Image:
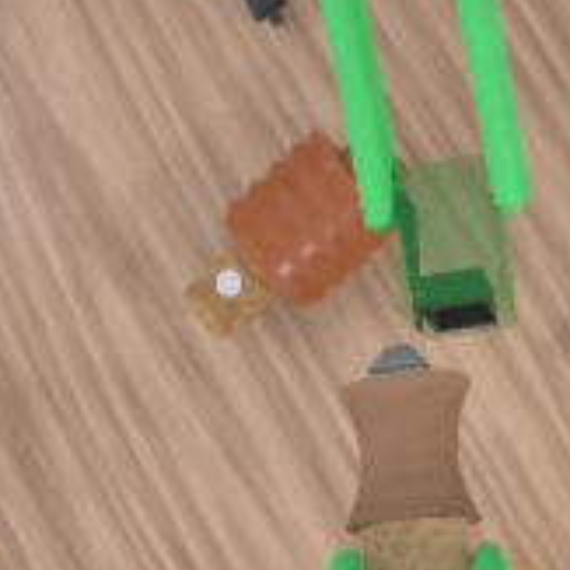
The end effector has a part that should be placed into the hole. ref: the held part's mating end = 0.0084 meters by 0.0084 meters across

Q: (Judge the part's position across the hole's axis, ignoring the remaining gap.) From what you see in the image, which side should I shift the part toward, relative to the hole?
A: The right
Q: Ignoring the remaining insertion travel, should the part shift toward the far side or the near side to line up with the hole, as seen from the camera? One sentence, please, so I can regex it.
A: It should shift toward the far side.
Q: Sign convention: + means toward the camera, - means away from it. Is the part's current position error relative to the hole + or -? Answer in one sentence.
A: The error is +.
